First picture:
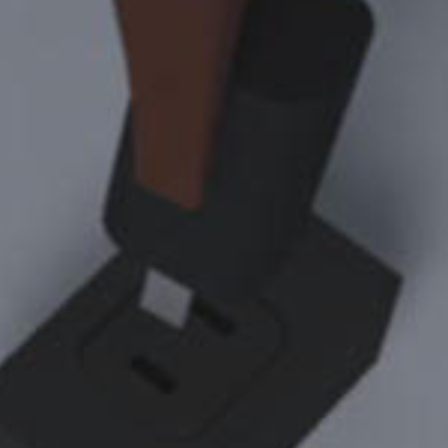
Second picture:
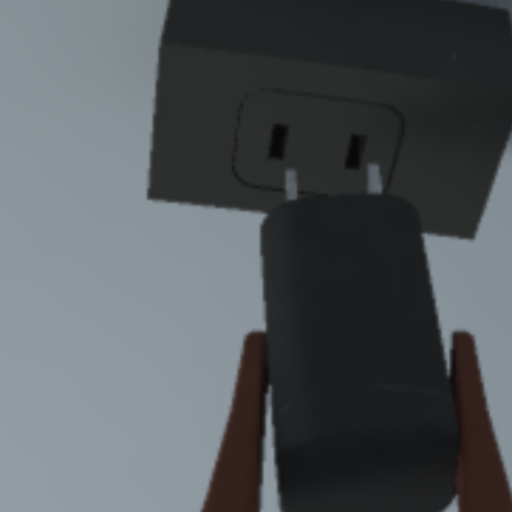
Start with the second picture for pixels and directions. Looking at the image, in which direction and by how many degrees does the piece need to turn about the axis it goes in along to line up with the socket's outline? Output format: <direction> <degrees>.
clockwise 10

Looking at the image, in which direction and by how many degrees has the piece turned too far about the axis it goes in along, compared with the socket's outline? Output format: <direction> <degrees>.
counterclockwise 10

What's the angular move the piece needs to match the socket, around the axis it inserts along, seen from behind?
10 degrees clockwise

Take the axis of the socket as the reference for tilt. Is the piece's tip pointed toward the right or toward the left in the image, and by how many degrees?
Toward the left, 6°

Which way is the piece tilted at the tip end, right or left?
Left

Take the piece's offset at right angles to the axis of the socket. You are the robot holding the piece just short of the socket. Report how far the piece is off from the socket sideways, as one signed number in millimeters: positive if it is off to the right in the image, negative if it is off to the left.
+2.5 mm

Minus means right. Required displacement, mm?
2.5 mm

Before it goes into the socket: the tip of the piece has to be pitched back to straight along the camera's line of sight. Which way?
Away from the lens

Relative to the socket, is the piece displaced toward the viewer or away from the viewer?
Toward the viewer

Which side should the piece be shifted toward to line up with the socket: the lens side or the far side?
the far side

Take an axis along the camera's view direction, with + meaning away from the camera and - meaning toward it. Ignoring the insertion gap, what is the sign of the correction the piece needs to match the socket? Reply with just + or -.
+
